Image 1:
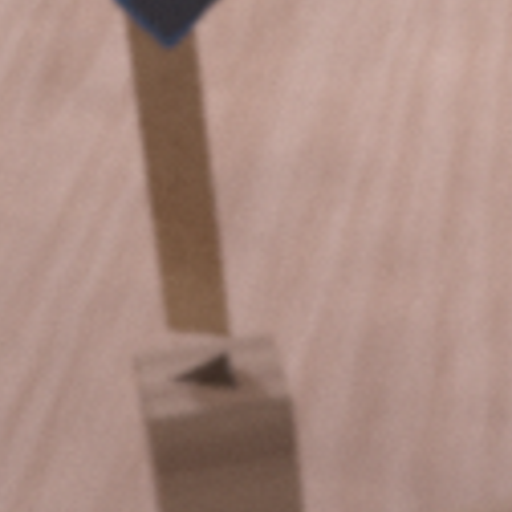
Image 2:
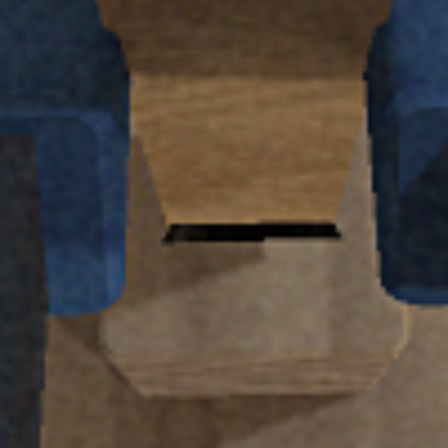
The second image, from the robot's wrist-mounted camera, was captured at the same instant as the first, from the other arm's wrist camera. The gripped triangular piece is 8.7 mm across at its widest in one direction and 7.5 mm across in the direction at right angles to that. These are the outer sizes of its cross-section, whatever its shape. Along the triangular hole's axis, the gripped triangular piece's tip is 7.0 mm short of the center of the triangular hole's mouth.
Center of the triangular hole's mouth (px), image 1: (211, 373)
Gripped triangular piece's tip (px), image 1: (206, 324)
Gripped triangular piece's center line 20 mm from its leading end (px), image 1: (188, 176)
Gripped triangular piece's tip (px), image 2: (250, 174)
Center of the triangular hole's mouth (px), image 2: (250, 188)
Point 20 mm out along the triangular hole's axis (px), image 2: (249, 134)
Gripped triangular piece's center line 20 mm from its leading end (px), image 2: (248, 116)
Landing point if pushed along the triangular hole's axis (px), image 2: (250, 191)
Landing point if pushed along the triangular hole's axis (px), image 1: (212, 373)
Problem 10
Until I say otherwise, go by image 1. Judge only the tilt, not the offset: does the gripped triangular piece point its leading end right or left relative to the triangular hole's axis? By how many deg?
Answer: 0 degrees
